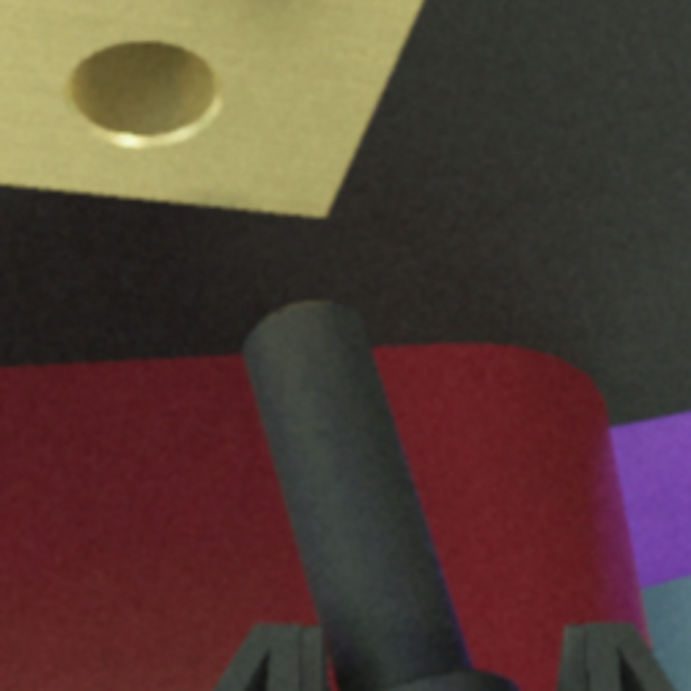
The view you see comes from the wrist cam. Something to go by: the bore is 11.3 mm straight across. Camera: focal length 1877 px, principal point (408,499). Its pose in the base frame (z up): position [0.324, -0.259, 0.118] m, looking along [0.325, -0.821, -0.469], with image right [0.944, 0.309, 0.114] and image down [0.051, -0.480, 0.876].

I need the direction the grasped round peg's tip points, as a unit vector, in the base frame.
[-0.15, -0.06, -0.99]

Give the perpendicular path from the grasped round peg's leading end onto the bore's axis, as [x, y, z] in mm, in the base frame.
[-12.4, 4.8, 0.0]

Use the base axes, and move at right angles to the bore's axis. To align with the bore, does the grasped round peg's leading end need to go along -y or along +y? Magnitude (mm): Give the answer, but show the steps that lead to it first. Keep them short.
Move right ≈ -10.6 mm, along [0.96, 0.28, 0.00]
Move farther from the camera ≈ -8.0 mm, along [0.28, -0.96, 0.00]
y: -10.6 × 0.28 + -8.0 × -0.96 = 4.7 mm
Answer: 4.7 mm +y

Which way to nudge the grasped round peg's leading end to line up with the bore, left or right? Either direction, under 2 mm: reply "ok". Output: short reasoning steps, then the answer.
Tip at (301,333), bore at (144,95)
Gap along the axis ≈ 17.9 mm
Pushed straight in, it lands at (282,152)
Its miss has a component of 133.2 px right
Scale that way ≈ 12.55 px/mm
Offset = 133.2 / 12.55 = 10.6 mm
Answer: Left

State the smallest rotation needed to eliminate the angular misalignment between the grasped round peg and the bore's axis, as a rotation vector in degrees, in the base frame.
[3, -8, 0]

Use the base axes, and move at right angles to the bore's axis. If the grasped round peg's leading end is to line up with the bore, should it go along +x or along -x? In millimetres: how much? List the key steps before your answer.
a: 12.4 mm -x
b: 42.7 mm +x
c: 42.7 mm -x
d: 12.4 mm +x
Move right ≈ -10.6 mm, along [0.96, 0.28, 0.00]
Move farther from the camera ≈ -8.0 mm, along [0.28, -0.96, 0.00]
x: -10.6 × 0.96 + -8.0 × 0.28 = -12.4 mm
Answer: a

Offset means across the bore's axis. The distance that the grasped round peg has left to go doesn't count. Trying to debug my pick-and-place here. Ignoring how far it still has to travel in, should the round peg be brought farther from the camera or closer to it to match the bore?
Closer

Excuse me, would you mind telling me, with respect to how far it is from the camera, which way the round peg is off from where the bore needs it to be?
Too far from the camera
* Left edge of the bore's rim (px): (71,100)
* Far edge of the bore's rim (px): (150,141)
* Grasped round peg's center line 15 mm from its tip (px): (350,496)
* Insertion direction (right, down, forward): [-0.11, -0.88, 0.47]
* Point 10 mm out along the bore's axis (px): (150,198)
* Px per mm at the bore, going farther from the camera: 8.6
